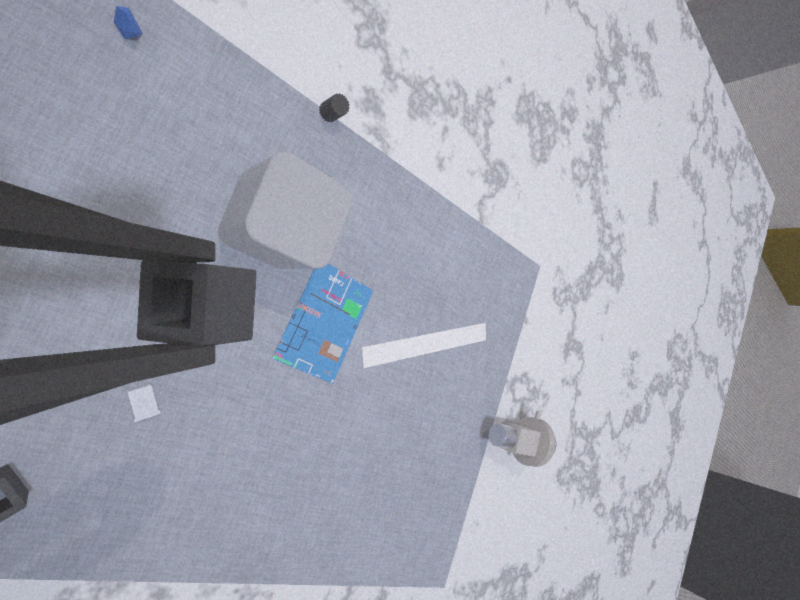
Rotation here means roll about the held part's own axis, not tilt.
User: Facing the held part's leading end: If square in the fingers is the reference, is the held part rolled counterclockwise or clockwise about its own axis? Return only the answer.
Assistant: Counterclockwise
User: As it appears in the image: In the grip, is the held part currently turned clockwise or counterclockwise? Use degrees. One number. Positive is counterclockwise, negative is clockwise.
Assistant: -4
